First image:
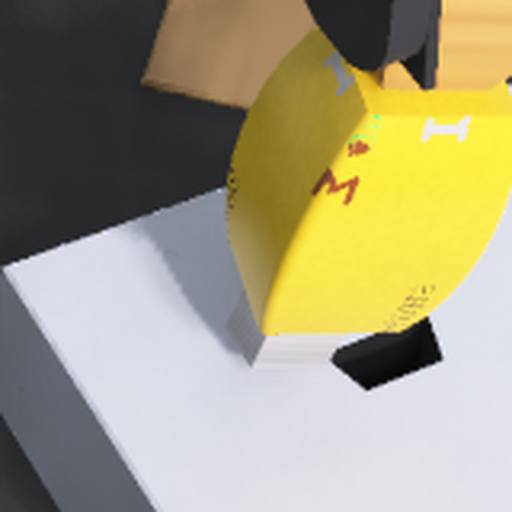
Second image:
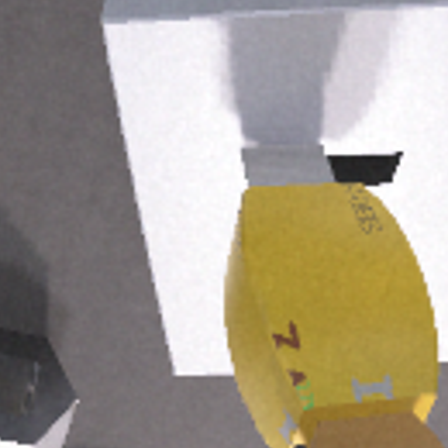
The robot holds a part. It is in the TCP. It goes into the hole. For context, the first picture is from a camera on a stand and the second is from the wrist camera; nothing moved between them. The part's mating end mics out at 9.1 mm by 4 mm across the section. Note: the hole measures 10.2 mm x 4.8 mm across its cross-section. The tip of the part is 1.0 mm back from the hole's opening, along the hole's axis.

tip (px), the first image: [281, 349]
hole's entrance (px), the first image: [390, 354]
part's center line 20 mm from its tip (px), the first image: [363, 187]
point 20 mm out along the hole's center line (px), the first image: [422, 191]
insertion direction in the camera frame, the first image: [-0.09, 0.70, 0.71]
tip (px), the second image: [277, 157]
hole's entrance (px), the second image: [356, 170]
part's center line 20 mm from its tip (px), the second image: [322, 309]
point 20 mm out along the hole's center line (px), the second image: [366, 315]
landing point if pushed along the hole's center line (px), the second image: [277, 150]
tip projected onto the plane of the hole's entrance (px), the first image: [280, 357]
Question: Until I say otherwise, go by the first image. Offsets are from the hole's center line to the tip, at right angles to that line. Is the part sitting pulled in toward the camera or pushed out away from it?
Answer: Pulled in toward the camera, 2.3 mm.
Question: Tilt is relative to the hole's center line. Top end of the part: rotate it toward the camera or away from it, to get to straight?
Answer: Toward
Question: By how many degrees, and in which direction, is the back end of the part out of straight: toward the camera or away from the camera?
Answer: 3°, away from the camera
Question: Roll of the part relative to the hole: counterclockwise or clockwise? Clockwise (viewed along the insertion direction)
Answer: clockwise
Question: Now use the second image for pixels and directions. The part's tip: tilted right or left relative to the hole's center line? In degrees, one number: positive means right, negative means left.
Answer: -12
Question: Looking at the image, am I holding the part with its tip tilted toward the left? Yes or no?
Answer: Yes
